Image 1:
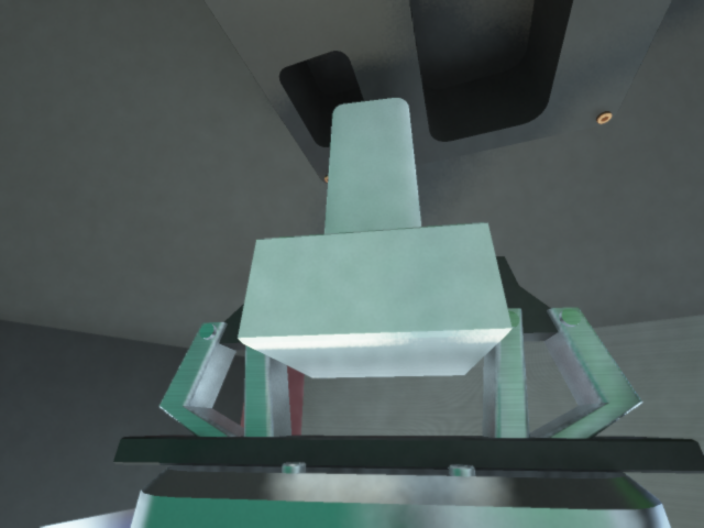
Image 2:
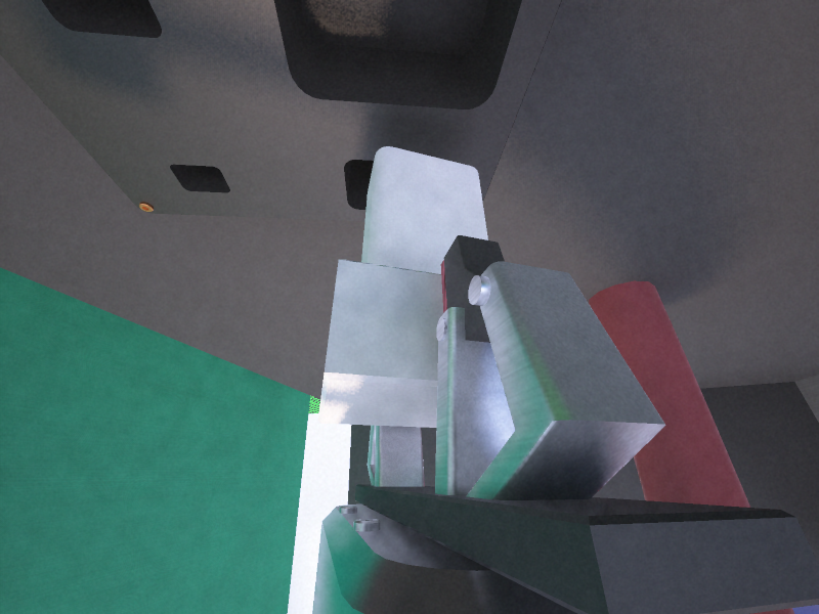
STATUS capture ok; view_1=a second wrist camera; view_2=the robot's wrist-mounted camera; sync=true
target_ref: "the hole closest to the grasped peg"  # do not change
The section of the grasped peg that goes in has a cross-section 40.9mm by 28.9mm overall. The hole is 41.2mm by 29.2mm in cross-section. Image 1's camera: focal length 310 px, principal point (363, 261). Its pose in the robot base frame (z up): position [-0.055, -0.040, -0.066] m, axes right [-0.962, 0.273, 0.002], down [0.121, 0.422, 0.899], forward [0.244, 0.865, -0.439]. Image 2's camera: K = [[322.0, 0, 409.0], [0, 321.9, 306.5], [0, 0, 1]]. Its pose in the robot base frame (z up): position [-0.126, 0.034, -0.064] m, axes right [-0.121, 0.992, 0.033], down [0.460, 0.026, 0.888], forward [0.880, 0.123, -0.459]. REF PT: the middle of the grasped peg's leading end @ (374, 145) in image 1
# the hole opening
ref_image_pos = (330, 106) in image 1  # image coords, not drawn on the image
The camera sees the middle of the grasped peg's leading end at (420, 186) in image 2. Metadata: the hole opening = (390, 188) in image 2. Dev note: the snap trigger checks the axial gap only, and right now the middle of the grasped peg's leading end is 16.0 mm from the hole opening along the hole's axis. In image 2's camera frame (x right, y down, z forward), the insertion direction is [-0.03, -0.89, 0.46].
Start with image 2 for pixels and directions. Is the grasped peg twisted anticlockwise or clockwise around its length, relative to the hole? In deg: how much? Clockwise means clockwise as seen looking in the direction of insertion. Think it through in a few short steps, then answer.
Across its tip, its midline runs from (370, 176) to (467, 197)
Matched to the hole, that would run from (370, 183) to (470, 190)
So it's rolled about 10° clockwise
So: Clockwise, 10°

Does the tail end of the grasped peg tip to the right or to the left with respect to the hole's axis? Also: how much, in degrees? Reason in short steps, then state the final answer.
Tip at (420, 186)
50 mm back along its center line: (423, 293)
If it were straight, that would be at (428, 294)
The difference has a component of 4.9 px to the left
At about 3.0 px/mm, that's 4.9 / 3.0 = 1.6 mm
Its tail end leans asin(1.6 / 50) = 2° that way, so its tip points to the right
So: Left, 2°

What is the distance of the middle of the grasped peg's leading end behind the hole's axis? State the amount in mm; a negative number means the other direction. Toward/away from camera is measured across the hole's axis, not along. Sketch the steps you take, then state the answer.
Image 2: tip at (420, 186), hole at (390, 188)
Image 1: tip at (374, 145), hole at (330, 106)
Let g be the gap along the axis, d the offset away from image 2's camera, and s the offset to the right in image 2
s ≈ 13.3 mm
In image 2 it looks -0.6 mm out along the axis: 0.67 g + 0.74 d - 0.05 s = -0.6
In image 1 it looks 19.6 mm across the axis (right is positive): -0.84 d + 0.54 s = 19.6
Solving: g = 16.4 mm, d = -14.8 mm
So: -14.8

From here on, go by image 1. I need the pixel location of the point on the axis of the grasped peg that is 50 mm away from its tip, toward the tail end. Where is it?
(377, 247)

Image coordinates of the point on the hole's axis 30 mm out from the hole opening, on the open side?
(326, 159)

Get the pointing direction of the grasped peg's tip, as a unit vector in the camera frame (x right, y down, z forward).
[0.00, -0.88, 0.47]

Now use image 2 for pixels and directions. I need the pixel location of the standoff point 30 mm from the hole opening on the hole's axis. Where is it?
(390, 238)

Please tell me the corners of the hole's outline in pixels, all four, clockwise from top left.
(342, 158), (439, 164), (429, 212), (348, 209)

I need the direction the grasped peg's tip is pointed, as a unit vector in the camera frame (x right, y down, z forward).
[0.00, -0.88, 0.47]

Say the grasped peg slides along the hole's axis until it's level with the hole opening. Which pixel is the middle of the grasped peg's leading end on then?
(419, 160)

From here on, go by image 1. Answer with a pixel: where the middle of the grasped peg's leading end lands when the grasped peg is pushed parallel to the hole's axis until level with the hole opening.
(373, 119)
